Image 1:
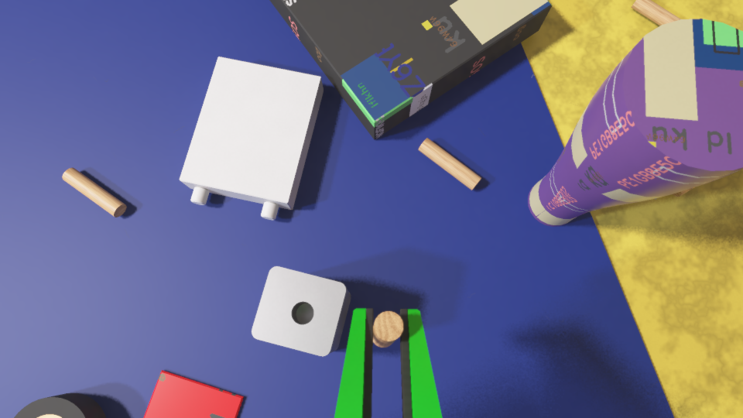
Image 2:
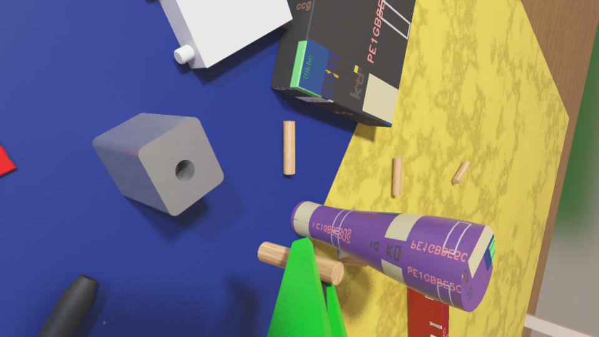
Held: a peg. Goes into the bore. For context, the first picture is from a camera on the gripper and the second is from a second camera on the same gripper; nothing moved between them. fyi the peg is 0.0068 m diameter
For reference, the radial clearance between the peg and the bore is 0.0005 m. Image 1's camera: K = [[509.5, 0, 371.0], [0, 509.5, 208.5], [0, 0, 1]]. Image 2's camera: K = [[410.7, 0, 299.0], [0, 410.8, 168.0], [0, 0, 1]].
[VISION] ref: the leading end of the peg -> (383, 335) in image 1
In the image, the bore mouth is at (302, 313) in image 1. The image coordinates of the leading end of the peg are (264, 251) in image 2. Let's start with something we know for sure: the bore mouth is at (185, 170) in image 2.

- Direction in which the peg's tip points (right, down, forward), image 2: [-0.78, -0.09, 0.62]
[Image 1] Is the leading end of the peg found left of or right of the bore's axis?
Right
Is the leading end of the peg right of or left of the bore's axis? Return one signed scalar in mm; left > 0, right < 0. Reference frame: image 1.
-27.3
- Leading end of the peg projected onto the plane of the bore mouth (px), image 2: (215, 231)
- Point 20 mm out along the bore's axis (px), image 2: (218, 178)
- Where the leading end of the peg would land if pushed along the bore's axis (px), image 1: (381, 334)
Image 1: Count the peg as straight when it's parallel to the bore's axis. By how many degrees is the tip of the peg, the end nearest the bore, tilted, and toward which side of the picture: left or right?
2° to the left
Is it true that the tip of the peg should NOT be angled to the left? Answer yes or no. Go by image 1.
yes
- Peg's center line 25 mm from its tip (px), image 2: (325, 269)
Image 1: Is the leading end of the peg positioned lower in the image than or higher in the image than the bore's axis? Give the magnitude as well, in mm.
Lower, 7.1 mm
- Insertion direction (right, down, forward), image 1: [0.01, 0.23, 0.97]
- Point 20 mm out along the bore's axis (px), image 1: (293, 311)
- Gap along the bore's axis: 28.7 mm
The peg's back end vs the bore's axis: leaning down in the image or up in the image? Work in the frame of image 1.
Up
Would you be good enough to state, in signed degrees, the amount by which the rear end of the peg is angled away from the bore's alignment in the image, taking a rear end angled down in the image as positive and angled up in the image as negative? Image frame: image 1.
-5°
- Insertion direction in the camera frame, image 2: [-0.72, -0.13, 0.68]
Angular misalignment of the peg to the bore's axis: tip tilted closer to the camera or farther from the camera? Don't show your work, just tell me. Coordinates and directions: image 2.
Closer
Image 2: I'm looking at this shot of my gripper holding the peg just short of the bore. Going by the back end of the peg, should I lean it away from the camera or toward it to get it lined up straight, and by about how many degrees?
Toward the camera, 3°
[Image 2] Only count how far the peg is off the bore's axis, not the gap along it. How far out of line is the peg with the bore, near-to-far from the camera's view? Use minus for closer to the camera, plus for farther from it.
+21.9 mm
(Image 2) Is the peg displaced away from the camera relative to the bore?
Yes
